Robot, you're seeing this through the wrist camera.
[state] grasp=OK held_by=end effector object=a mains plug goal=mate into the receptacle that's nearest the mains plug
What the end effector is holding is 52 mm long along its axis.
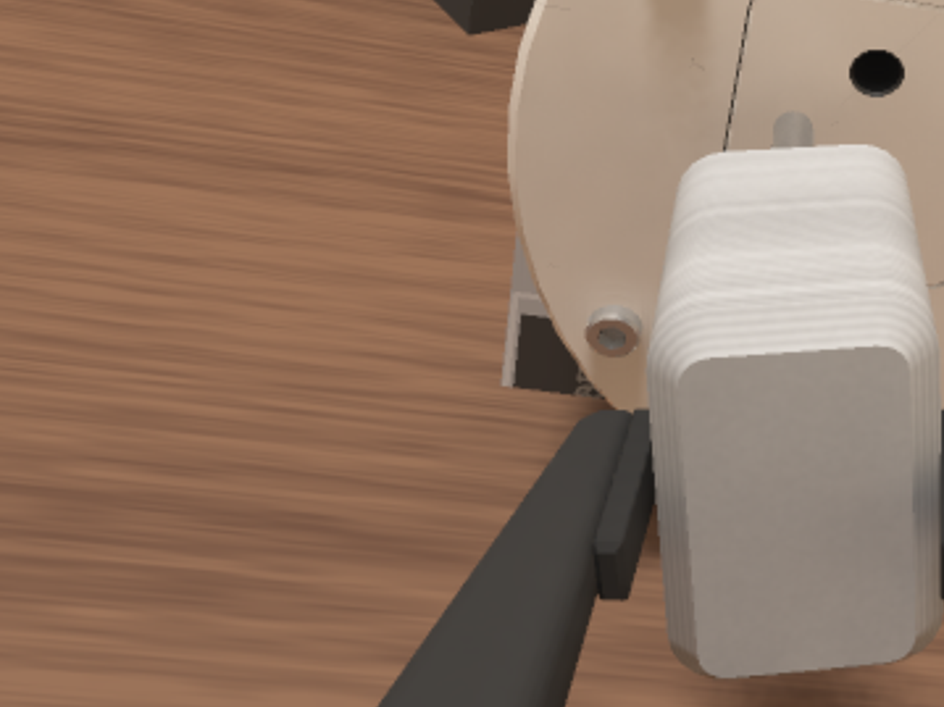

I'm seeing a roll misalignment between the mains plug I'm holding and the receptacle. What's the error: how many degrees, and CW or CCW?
12° CCW
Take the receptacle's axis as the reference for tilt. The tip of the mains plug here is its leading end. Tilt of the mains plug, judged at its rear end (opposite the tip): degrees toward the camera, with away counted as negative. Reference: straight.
10°
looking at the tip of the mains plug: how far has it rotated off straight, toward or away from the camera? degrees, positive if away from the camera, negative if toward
+10°
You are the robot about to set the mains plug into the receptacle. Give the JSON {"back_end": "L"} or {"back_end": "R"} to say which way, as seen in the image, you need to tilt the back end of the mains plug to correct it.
{"back_end": "L"}
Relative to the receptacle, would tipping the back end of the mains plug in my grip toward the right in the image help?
No
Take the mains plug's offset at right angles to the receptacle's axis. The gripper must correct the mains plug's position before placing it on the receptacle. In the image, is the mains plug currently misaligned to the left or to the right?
To the left
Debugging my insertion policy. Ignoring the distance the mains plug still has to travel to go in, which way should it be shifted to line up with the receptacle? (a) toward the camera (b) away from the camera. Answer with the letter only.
a
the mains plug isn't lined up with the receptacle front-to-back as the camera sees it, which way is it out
back, away from the camera
